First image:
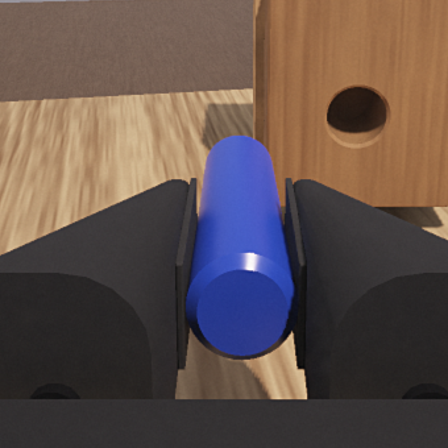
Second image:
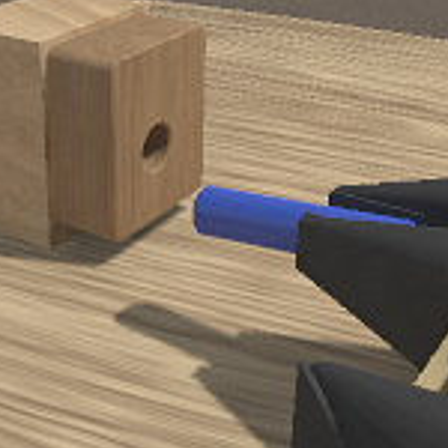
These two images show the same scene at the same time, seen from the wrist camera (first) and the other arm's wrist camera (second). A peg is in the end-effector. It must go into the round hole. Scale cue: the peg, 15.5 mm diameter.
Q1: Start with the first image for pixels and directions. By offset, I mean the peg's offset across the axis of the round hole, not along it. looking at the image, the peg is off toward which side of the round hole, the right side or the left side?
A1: the left side
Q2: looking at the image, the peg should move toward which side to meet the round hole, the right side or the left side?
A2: the right side
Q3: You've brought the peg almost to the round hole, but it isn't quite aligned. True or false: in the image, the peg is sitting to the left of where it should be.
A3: True
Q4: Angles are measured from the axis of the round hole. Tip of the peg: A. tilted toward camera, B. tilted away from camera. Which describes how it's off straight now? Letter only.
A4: B
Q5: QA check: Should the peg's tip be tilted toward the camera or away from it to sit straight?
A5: The tip should be tilted 6° toward the camera.
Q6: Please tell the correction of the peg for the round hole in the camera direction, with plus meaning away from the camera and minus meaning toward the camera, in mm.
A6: +10 mm
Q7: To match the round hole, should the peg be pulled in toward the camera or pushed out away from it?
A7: Pushed out
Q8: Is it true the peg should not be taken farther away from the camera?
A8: No
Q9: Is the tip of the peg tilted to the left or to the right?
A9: The tip is tilted to the left.
